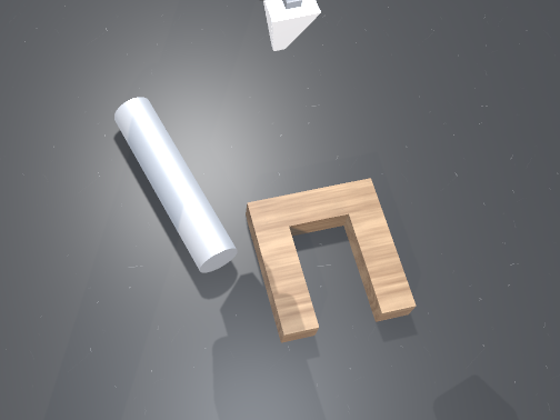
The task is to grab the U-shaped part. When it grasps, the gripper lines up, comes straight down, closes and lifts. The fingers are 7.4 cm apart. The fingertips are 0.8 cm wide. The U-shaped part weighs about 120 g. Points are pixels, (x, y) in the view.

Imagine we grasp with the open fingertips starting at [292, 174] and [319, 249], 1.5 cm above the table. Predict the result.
It's held firmly, and lifts cleanly.
